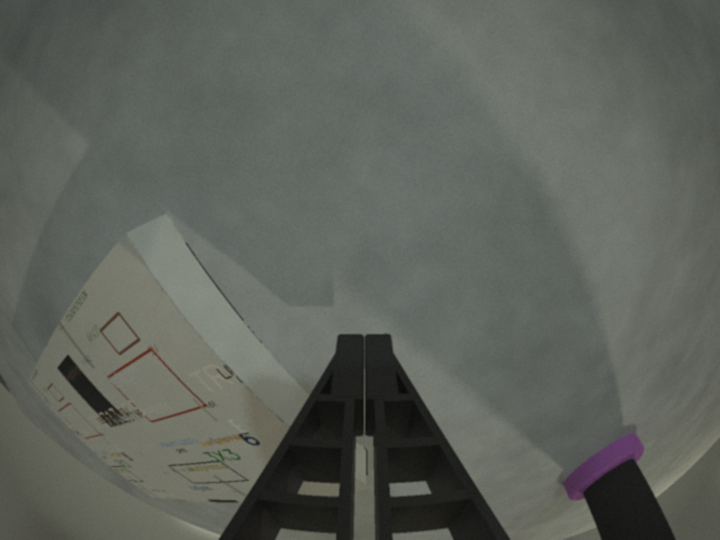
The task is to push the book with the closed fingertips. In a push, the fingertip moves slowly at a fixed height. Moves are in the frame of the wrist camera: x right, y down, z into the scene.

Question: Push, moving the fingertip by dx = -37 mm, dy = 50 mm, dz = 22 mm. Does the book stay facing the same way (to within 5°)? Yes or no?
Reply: No

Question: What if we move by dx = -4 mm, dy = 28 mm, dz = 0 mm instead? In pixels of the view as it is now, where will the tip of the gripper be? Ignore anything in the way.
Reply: (353, 427)
